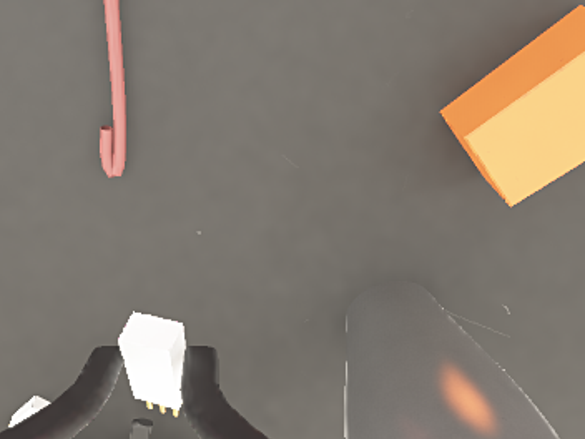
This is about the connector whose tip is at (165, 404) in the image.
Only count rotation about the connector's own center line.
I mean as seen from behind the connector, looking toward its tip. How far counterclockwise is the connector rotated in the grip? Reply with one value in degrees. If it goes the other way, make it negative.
-17.9
